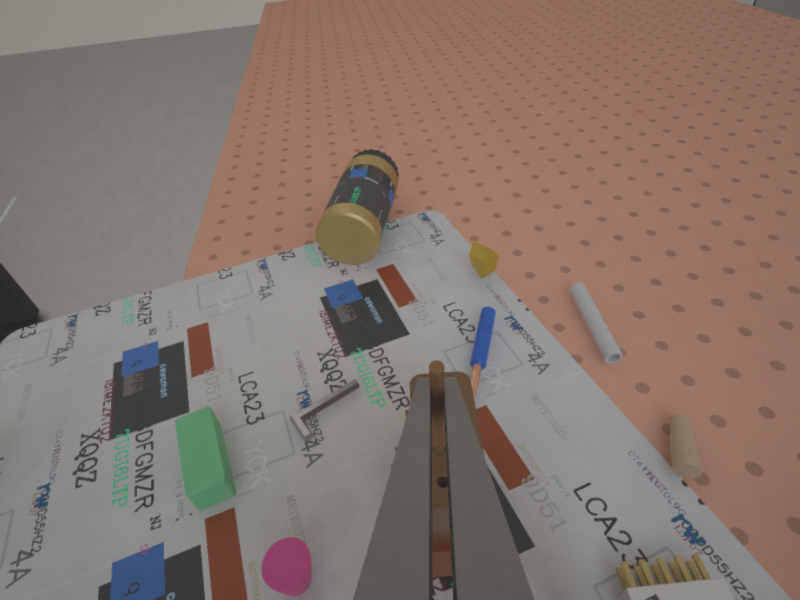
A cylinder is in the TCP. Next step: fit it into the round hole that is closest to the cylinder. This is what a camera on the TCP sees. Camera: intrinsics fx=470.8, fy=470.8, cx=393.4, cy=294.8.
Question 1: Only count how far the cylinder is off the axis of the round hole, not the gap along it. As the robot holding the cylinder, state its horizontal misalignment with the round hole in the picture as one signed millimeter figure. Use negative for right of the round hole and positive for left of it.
+1.2 mm
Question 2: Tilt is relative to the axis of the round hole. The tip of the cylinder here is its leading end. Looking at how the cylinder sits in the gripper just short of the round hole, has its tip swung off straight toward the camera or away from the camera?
Its tip has swung 10.0° away from the camera.
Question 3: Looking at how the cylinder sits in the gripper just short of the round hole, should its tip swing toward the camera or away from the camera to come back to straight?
Its tip should swing 10.0° toward the camera.
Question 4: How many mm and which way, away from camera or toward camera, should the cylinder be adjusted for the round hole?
2.5 mm toward the camera.
